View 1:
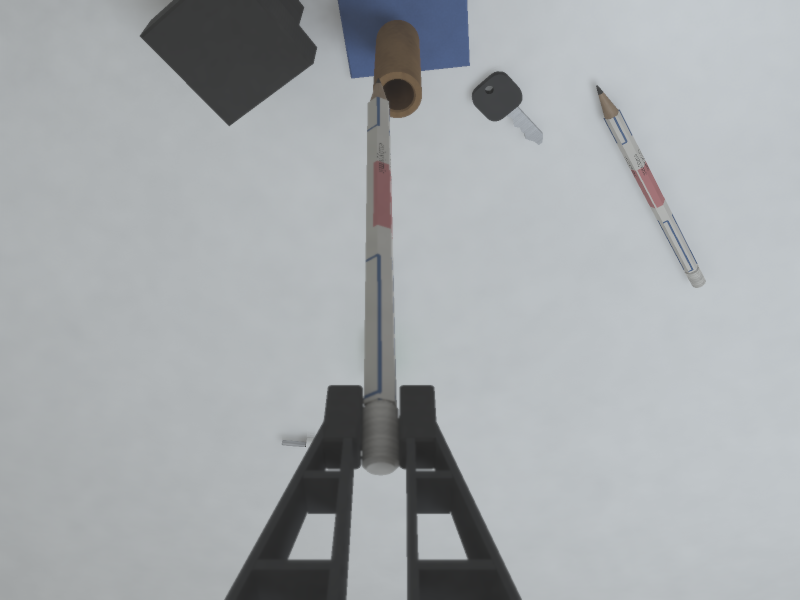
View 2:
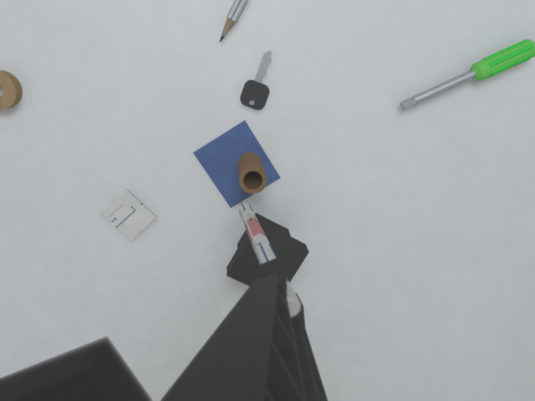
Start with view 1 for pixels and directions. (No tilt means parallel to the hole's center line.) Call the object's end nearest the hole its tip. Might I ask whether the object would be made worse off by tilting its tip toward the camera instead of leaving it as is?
Yes
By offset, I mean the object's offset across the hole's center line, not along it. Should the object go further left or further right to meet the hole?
right
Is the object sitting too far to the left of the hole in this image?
Yes
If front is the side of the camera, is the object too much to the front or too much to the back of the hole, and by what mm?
Too much to the front, 11.8 mm.
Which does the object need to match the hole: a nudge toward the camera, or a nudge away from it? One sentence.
It needs a nudge away from the camera.
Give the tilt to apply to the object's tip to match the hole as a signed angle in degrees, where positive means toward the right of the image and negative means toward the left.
+2°
